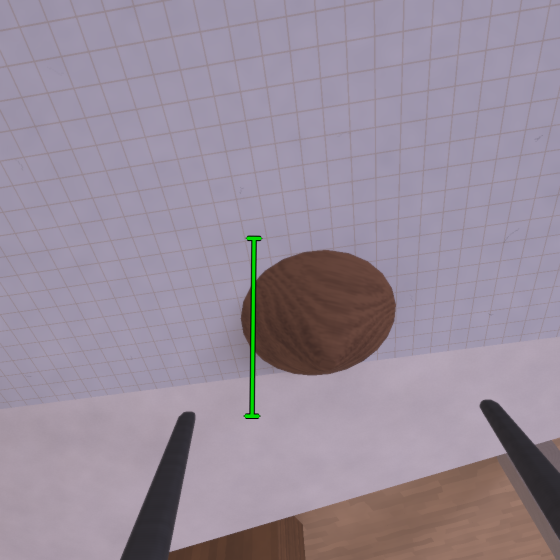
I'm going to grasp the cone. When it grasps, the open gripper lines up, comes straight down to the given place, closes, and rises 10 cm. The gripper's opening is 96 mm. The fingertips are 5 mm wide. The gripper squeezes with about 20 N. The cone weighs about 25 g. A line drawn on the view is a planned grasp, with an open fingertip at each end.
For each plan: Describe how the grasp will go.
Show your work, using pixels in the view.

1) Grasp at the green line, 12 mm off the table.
Open fingertips: (252, 416) and (254, 238)
Way in: clear.
Between the pads: nothing. They close 5 mm short of it.
Answer: The fingers miss it, and close on air.
